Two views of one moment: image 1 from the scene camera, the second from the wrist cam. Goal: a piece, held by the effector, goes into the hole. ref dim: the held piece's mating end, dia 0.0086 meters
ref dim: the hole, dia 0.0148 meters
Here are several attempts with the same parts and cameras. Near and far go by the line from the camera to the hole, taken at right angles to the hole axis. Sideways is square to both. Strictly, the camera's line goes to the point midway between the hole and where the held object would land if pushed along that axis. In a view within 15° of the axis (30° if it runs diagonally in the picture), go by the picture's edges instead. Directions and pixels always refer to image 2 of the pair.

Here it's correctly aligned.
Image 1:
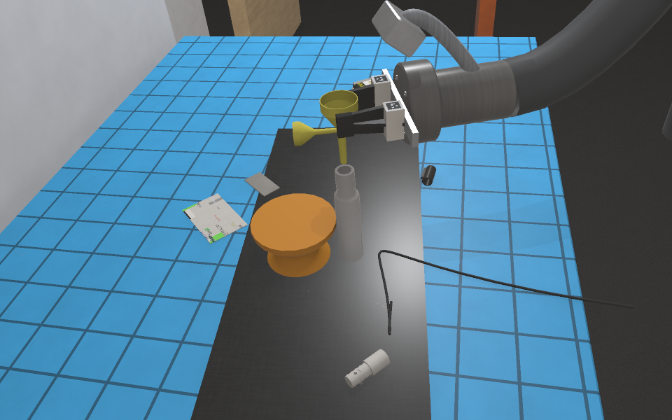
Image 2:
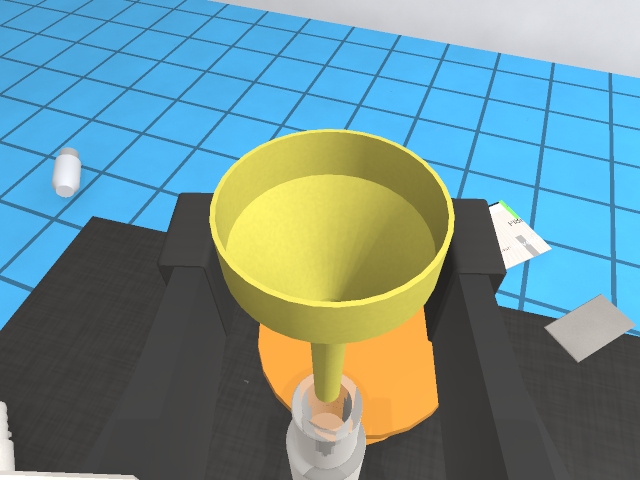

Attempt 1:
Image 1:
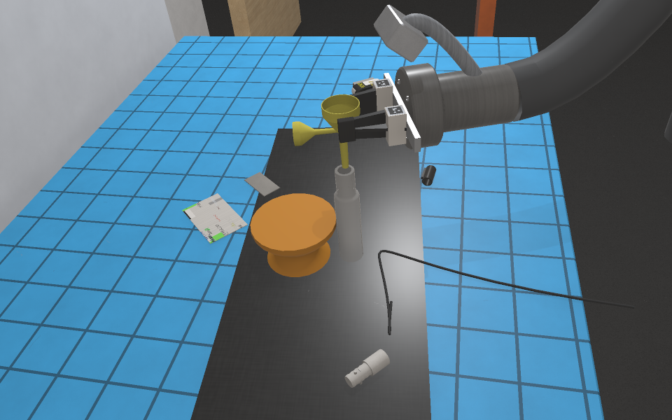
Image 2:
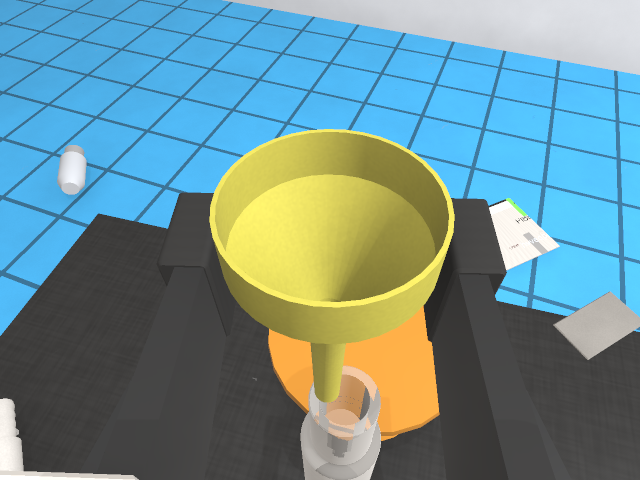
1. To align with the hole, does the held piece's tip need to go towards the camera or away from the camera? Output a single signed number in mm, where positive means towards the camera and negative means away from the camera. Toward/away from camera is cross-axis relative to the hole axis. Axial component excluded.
-1.0

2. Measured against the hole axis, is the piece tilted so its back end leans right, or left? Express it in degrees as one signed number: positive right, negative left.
0

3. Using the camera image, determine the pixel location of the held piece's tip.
(327, 390)

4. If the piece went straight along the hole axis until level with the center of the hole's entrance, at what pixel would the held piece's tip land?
(326, 400)

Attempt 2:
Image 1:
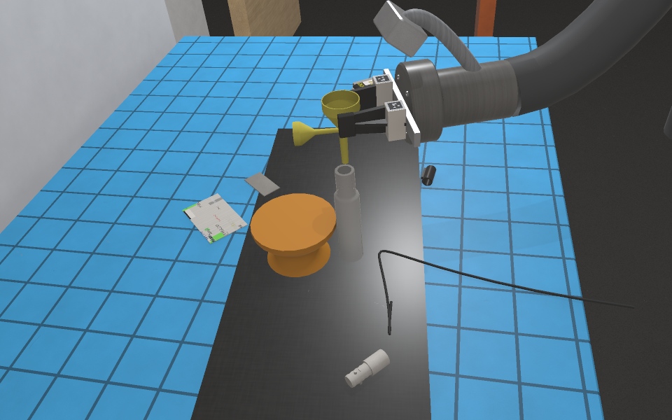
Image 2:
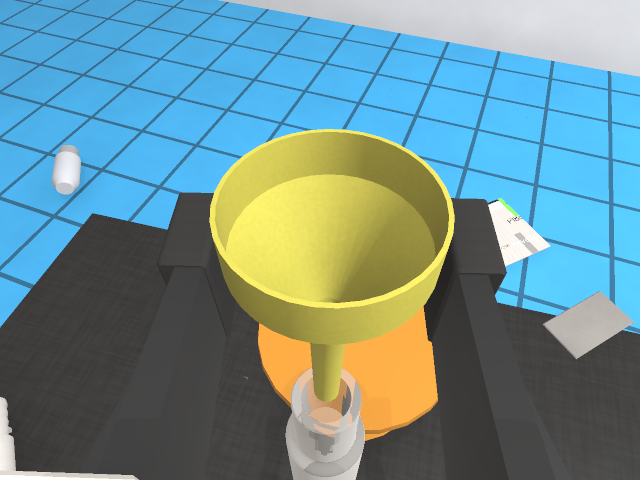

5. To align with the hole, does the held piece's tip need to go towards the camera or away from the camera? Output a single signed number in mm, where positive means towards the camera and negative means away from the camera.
-1.6

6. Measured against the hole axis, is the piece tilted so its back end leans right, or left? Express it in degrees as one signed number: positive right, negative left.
0

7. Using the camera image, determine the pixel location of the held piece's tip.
(326, 389)

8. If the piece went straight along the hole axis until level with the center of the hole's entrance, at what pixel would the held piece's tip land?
(326, 402)

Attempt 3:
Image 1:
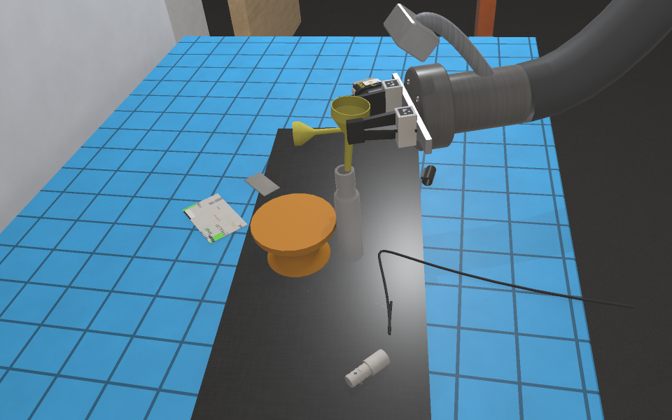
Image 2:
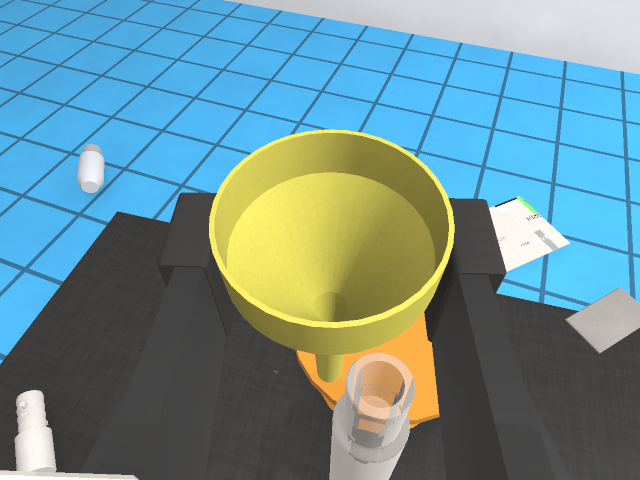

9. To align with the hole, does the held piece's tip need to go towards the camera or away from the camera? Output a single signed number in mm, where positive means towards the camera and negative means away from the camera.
-3.8

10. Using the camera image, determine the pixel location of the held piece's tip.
(329, 370)

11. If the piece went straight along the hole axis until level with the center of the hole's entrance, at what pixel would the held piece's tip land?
(328, 386)

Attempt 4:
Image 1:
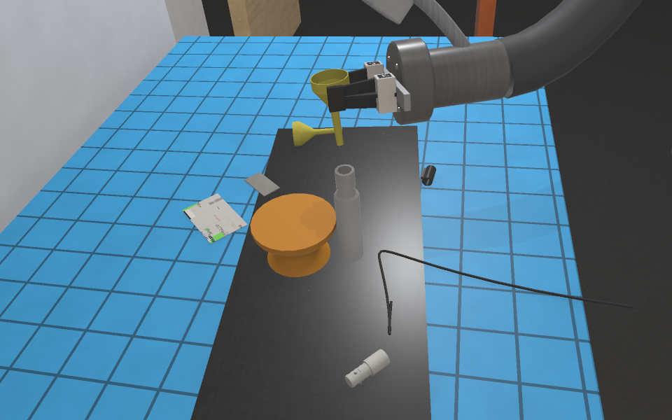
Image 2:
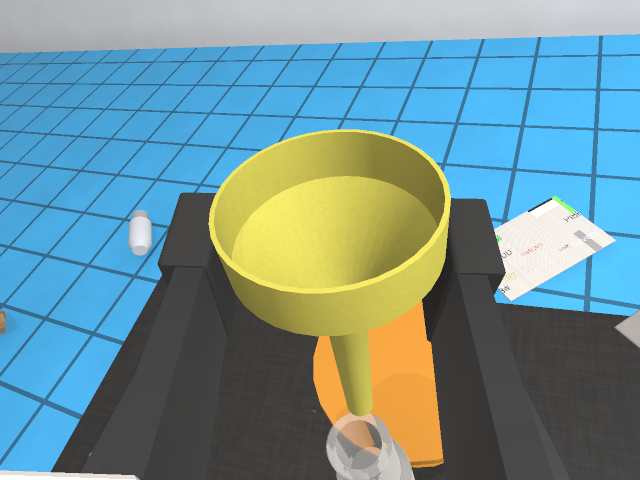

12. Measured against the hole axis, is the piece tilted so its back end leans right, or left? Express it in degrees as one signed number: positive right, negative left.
6

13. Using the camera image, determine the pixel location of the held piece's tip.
(359, 403)

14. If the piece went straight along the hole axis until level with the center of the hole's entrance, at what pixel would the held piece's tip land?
(374, 438)

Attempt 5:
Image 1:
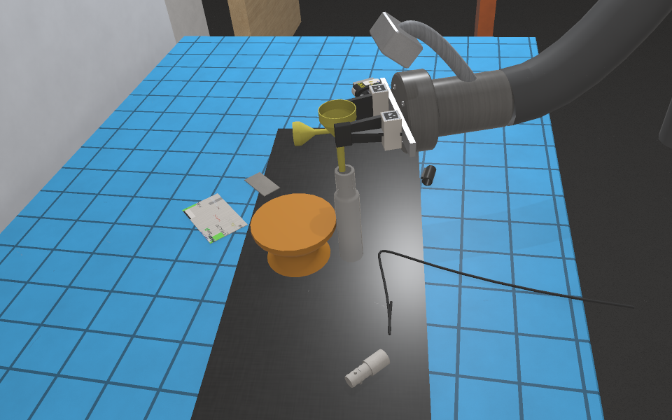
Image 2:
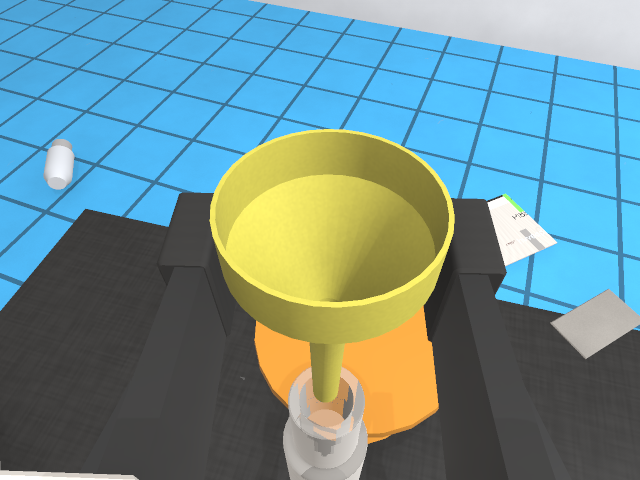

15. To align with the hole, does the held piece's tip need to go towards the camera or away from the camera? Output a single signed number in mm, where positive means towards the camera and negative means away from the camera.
2.3

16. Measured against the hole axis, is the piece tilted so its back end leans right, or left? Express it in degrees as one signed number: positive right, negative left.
0

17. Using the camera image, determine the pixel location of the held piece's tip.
(325, 390)

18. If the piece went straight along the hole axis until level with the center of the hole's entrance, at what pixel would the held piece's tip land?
(325, 390)
